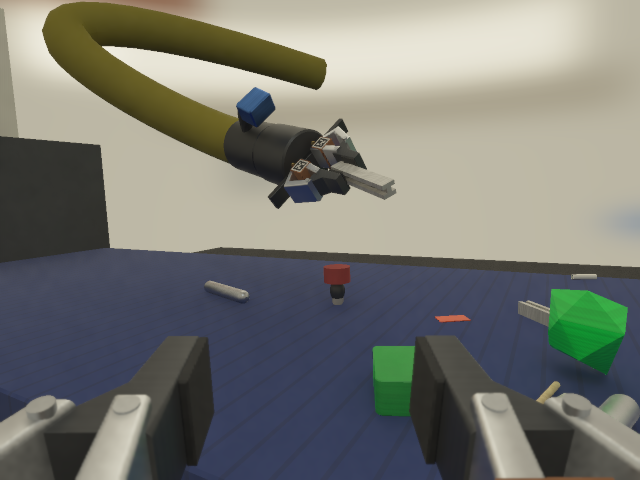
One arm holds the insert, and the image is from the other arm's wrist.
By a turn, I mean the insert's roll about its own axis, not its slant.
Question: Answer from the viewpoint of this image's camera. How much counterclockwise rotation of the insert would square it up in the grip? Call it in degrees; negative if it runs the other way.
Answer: 18
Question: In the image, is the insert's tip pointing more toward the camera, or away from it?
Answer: Toward
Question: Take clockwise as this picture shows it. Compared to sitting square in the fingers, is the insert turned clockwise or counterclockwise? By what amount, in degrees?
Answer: Clockwise, 18°
